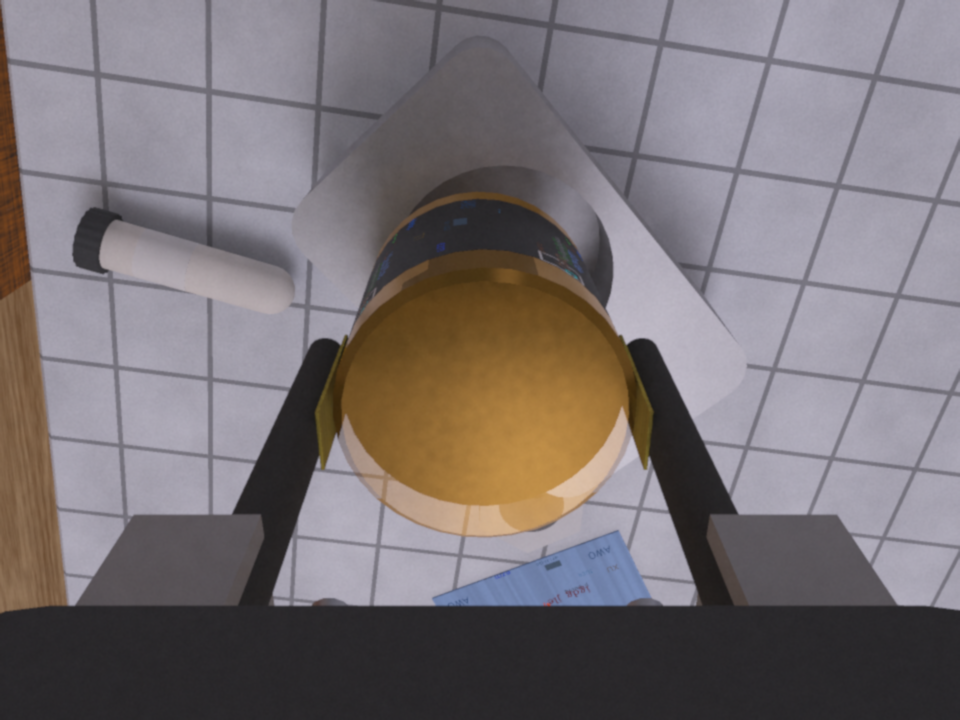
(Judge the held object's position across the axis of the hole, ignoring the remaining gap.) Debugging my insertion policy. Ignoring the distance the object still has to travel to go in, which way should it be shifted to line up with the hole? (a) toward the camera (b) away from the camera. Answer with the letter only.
a

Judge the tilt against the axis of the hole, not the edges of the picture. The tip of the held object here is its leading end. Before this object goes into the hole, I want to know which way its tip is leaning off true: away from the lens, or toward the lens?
Away from the lens

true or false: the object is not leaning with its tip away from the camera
false

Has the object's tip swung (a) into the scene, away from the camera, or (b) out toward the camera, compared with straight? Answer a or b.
a

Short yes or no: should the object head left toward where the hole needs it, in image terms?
No
